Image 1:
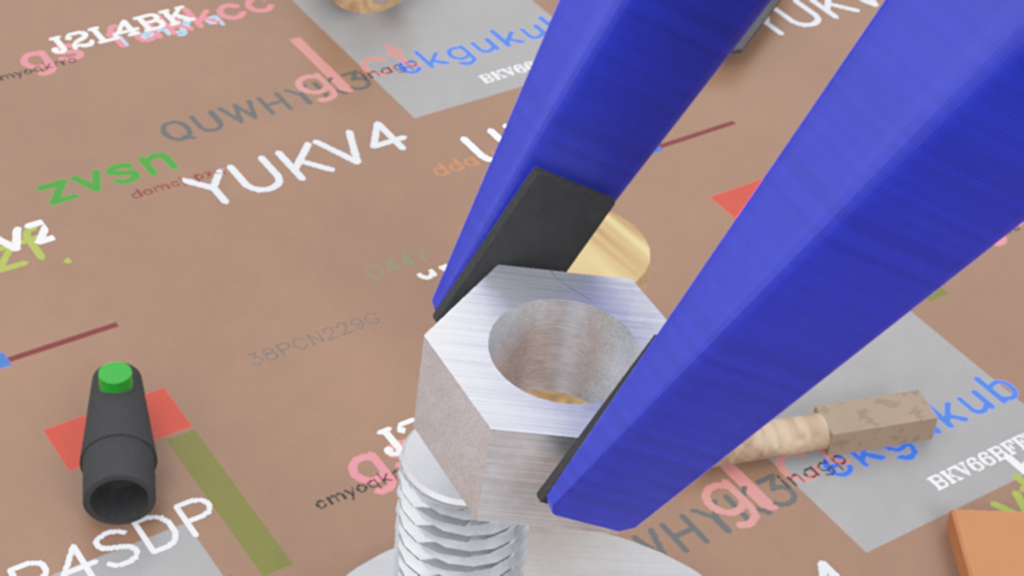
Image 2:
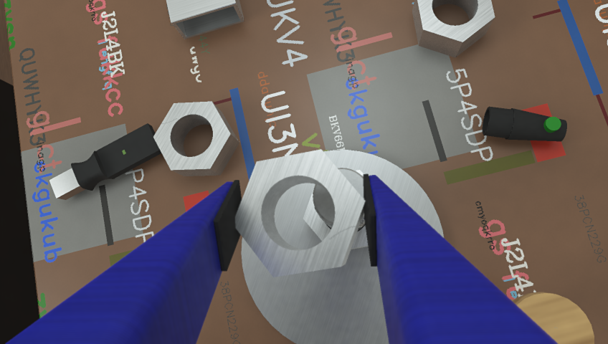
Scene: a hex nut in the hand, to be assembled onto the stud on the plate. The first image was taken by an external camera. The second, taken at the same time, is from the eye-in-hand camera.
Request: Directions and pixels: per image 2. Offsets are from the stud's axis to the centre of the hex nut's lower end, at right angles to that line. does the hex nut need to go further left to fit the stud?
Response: no
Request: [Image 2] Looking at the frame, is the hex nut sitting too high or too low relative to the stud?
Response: Too low
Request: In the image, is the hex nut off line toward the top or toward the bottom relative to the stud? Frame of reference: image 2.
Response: Toward the bottom
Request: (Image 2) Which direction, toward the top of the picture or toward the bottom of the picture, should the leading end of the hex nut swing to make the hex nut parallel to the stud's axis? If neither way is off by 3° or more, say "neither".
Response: neither
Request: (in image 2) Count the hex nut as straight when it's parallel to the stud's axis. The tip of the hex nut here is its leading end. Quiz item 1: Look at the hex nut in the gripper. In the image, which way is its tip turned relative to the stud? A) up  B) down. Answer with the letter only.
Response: A
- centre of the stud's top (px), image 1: (468, 455)
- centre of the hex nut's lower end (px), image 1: (547, 441)
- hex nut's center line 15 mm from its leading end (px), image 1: (560, 375)
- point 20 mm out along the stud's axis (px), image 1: (475, 367)
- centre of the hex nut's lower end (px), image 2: (306, 216)
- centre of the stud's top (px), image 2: (341, 196)
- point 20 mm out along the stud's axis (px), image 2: (339, 188)
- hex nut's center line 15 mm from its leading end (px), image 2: (300, 213)
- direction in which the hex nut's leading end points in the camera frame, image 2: [0.15, 0.15, 0.98]
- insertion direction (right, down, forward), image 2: [0.12, 0.18, 0.98]
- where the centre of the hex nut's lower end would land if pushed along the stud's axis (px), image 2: (310, 218)
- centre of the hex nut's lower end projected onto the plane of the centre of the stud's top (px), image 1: (541, 495)
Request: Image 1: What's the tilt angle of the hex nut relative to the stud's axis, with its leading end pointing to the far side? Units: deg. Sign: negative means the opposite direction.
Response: 1.3
